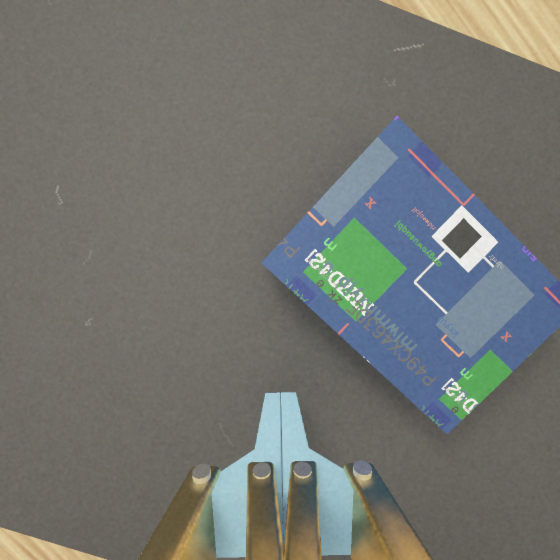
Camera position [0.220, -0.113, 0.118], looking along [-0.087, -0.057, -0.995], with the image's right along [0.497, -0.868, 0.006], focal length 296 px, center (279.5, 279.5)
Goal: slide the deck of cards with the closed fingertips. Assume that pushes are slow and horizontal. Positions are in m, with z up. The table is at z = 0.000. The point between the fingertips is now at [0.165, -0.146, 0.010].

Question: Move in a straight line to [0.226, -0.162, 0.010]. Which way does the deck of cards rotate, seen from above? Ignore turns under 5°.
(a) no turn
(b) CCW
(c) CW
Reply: a

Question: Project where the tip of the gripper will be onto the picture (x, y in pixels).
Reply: [399, 298]
